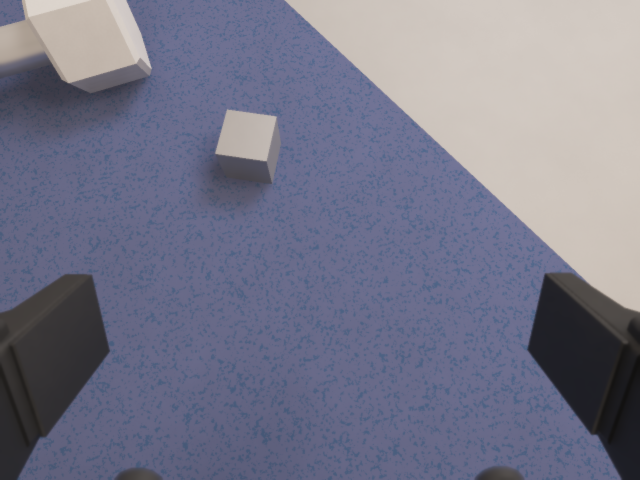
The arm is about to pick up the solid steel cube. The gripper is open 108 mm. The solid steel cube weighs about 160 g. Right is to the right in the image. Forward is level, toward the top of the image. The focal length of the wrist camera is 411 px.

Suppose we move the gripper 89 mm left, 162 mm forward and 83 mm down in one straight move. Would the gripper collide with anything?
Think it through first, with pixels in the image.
Path of the gripper's tip: (318, 313) to (161, 43)
Height above the table: 117 mm to 34 mm
After 180 mm, a finger hits the dumbbell at (48, 34).
Answer: Yes
